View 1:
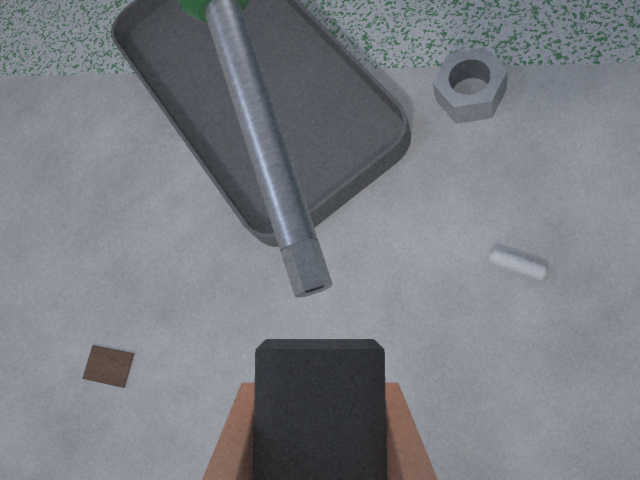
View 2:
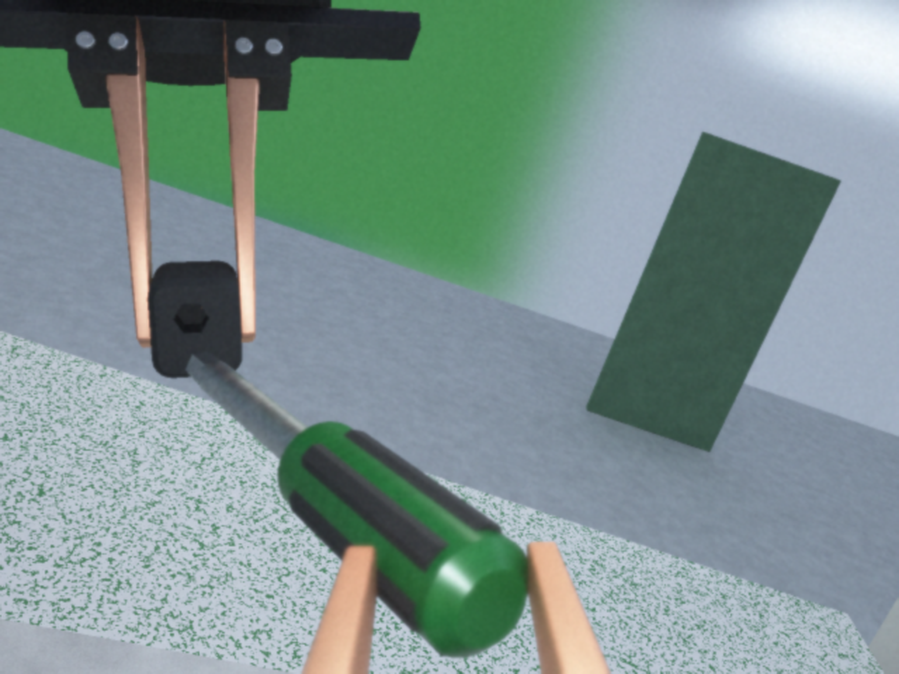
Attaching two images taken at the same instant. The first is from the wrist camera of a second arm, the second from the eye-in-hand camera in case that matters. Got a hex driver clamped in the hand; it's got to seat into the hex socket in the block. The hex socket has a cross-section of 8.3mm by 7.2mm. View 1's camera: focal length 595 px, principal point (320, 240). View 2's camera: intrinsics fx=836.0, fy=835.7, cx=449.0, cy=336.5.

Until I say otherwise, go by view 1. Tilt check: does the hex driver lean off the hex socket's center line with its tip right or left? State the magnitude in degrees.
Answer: right, 18.1°
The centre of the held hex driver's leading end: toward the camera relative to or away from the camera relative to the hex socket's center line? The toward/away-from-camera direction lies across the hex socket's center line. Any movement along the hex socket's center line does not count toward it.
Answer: away
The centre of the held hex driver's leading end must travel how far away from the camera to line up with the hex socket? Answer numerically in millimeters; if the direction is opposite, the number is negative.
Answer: -9.3
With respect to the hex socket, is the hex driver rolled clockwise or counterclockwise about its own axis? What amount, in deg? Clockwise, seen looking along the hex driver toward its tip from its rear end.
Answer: counterclockwise, 2.3°
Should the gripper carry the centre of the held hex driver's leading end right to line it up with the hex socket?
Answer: yes
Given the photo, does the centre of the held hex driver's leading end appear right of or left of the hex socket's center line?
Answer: left
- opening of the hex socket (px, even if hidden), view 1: (325, 340)
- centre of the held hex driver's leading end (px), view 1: (314, 292)
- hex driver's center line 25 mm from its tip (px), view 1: (277, 177)
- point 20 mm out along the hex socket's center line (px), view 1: (324, 231)
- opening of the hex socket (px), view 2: (191, 319)
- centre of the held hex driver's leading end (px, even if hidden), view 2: (201, 366)
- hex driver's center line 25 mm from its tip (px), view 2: (237, 395)
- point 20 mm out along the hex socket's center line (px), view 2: (189, 340)
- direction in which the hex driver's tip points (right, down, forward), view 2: [-0.55, -0.23, 0.80]
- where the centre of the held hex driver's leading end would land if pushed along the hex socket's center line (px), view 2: (201, 354)
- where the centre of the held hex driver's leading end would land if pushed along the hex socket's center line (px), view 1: (314, 341)
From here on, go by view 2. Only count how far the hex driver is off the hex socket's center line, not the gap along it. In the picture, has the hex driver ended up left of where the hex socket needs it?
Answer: No
